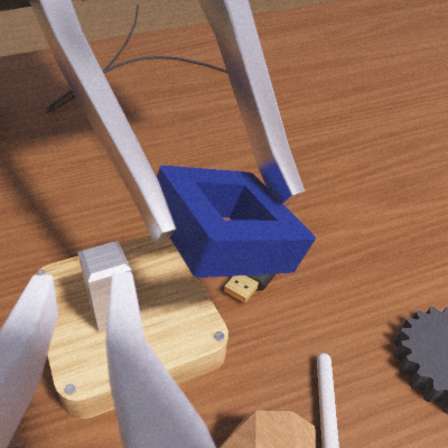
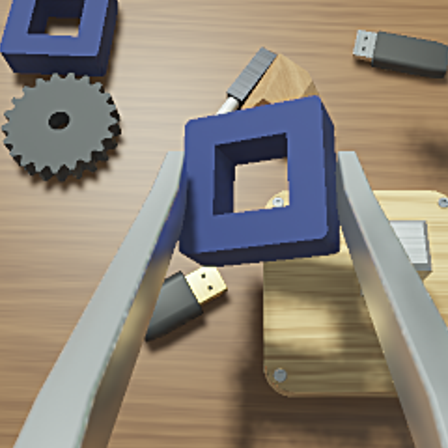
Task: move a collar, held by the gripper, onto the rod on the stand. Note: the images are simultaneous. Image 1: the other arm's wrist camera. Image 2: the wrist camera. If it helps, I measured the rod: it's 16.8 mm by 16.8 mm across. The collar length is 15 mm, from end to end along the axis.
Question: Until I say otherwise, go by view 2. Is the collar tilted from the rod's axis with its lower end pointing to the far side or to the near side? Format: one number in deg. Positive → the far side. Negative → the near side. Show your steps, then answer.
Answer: Lower end at (268, 193)
10 mm back along its center line: (256, 181)
If it were straight, that would be at (268, 179)
The difference has a component of 3.9 px to the near side
At about 3.15 px/mm, that's 3.9 / 3.15 = 1.2 mm
Its back end leans asin(1.2 / 10) = 7° that way, so its lower end points to the far side
So: 7
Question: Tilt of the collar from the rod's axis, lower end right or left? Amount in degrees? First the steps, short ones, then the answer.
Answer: Lower end at (268, 193)
10 mm back along its center line: (256, 181)
If it were straight, that would be at (268, 179)
The difference has a component of 11.0 px left
At about 3.4 px/mm, that's 11.0 / 3.4 = 3.2 mm
Its back end leans asin(3.2 / 10) = 19° that way, so its lower end points right
So: Right, 19°
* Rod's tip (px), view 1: (103, 257)
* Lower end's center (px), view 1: (218, 235)
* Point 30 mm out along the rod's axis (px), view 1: (92, 195)
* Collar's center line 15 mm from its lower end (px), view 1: (234, 202)
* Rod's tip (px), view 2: (403, 243)
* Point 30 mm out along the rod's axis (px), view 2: (428, 205)
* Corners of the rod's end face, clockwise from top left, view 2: (380, 223), (422, 223), (427, 263), (384, 263)
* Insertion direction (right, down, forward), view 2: [0.00, 0.41, 0.91]
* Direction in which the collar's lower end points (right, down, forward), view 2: [0.35, 0.37, 0.86]
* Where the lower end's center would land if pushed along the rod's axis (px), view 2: (268, 203)
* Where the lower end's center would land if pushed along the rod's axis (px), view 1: (217, 249)
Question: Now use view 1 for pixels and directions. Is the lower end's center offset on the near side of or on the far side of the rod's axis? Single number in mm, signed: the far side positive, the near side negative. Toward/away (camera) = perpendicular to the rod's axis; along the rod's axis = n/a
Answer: 1.7
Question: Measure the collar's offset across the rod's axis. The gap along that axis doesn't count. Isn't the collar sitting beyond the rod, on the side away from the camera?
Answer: Yes
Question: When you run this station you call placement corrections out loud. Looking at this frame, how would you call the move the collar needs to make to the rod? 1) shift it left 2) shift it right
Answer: 1
